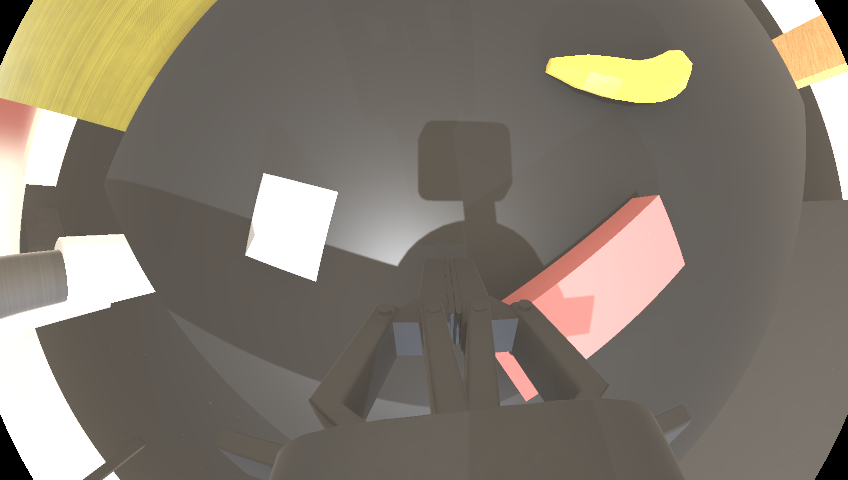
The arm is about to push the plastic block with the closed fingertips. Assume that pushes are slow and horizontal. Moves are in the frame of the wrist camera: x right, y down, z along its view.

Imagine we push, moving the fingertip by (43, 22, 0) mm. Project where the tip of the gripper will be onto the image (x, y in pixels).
(536, 317)

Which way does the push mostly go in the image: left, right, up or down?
right

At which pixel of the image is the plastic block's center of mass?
(592, 293)

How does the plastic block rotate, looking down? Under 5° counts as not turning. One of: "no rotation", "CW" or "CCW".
CCW
